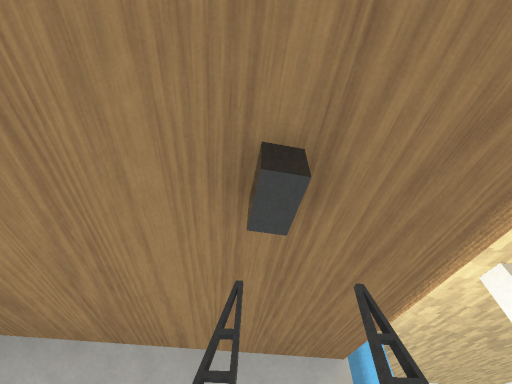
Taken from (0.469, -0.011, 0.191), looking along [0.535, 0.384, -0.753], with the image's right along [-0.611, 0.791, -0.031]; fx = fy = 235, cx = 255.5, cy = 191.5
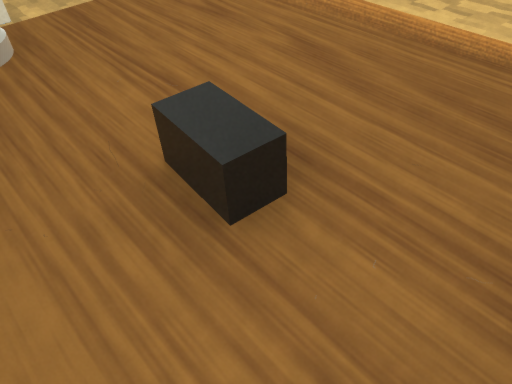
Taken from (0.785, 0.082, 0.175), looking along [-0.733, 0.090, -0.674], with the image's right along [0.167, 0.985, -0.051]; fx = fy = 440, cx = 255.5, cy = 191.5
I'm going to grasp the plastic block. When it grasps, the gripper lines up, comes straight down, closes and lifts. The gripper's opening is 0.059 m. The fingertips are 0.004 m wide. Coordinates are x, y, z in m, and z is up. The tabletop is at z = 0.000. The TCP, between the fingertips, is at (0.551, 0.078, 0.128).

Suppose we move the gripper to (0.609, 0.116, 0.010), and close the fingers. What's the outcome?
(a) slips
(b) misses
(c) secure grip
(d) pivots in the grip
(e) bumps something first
a

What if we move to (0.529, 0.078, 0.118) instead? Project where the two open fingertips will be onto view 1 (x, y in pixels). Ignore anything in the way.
(269, 247) and (384, 250)

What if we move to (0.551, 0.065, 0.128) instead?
(223, 274) and (339, 277)

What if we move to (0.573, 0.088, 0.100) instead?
(239, 262) and (325, 264)

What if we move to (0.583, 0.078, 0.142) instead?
(208, 328) and (313, 332)

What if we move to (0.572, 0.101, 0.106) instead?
(254, 274) and (340, 276)

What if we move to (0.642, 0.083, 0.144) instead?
(172, 355) and (256, 358)

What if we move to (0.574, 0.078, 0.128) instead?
(220, 297) and (321, 300)

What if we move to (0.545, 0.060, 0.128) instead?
(220, 266) and (341, 269)
